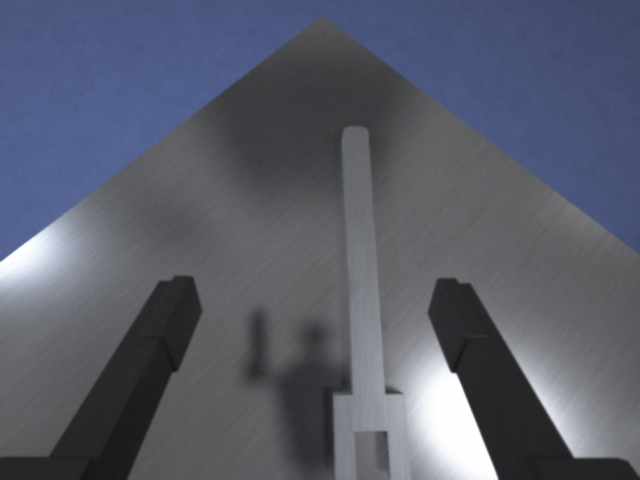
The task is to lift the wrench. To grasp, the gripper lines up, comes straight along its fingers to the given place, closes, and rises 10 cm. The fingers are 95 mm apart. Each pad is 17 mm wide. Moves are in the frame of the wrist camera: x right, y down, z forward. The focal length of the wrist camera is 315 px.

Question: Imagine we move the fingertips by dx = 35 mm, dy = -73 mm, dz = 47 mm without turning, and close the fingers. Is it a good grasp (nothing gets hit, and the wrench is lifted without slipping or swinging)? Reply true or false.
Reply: false

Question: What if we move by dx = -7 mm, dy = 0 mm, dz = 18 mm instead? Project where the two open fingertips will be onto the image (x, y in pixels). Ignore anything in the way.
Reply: (197, 287) and (402, 289)

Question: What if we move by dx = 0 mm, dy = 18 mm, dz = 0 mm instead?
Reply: (198, 339) and (431, 340)

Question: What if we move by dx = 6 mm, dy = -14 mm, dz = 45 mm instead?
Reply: (240, 255) and (413, 257)
